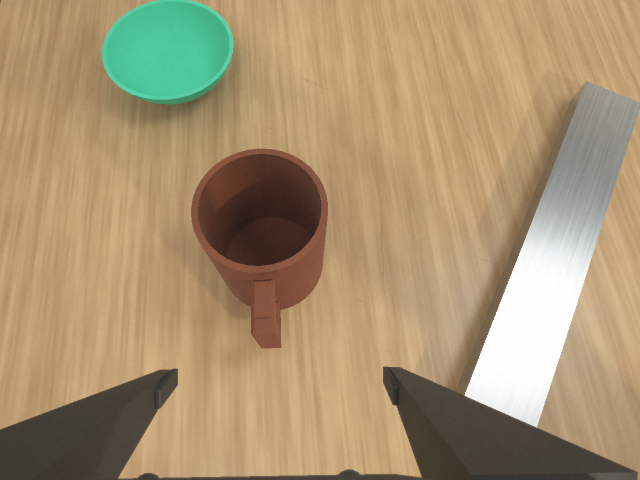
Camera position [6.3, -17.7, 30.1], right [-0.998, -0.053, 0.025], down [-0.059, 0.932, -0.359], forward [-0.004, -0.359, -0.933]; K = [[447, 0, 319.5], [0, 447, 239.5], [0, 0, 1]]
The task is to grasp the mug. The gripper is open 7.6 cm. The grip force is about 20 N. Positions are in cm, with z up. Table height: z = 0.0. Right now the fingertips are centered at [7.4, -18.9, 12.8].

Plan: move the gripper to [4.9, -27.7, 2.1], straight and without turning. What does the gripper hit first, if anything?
The mug

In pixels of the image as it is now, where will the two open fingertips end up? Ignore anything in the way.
[281, 252] and [395, 252]

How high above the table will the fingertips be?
2.1 cm

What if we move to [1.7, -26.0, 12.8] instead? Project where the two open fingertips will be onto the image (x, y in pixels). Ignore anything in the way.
[339, 211] and [515, 211]

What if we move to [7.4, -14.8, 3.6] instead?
[212, 470] and [355, 468]

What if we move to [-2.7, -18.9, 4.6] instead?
[405, 398] and [544, 396]
